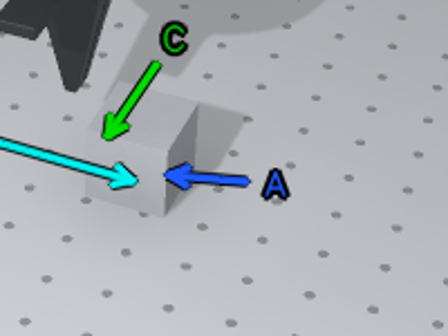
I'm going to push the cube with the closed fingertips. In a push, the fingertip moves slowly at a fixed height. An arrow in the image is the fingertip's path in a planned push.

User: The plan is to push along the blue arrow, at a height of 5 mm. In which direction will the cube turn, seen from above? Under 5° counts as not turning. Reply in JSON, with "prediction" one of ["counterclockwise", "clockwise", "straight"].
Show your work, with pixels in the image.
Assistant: The push goes from (245, 181) to (169, 175).
In the image, it goes mostly left.
The center of mass is at (141, 149). Projected to the push's height, it's at (140, 172).
The push's line passes through the center of mass.
Pushing left, through the center of mass, slides it with almost no turn.
Answer: {"prediction": "straight"}
